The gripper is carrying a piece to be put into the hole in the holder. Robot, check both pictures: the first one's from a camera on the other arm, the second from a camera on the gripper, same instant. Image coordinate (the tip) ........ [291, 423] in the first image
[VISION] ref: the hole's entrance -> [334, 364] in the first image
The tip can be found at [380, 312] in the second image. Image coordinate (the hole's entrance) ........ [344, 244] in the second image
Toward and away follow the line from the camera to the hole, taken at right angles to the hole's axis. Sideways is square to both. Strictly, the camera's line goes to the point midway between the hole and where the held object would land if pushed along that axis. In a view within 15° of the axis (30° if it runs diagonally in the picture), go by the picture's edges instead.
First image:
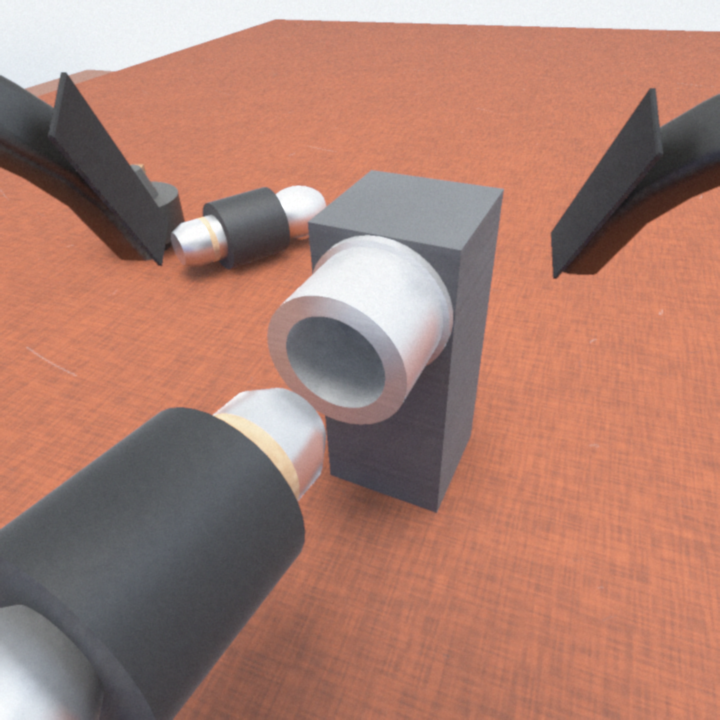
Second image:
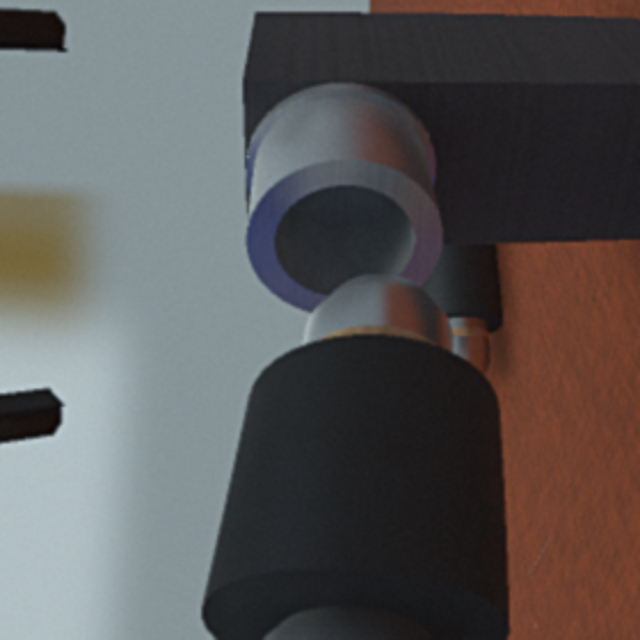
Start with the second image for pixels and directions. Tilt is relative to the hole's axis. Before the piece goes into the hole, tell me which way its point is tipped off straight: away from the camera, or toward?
Toward

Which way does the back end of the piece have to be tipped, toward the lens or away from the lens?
Toward the lens

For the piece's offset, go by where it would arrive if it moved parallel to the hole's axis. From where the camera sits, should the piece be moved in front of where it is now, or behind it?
in front

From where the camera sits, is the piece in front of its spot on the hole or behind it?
behind

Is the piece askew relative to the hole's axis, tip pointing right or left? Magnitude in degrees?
Right, 6°

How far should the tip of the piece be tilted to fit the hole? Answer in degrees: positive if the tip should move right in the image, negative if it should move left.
-6°

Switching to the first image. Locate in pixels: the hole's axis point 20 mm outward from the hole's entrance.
[295, 412]

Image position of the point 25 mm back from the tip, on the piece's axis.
[226, 486]

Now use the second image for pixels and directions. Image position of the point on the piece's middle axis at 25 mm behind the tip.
[373, 412]

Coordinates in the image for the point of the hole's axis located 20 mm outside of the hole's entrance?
[347, 306]

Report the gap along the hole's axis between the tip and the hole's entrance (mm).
18.2 mm

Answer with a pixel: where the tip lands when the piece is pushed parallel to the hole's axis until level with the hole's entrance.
[375, 256]

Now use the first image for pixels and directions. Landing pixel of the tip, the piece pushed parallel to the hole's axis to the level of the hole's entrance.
[325, 380]

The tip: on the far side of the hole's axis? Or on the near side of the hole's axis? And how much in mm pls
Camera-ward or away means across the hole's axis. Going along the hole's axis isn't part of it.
Far side, 7.3 mm

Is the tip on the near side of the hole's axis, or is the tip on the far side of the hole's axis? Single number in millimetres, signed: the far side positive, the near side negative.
7.3
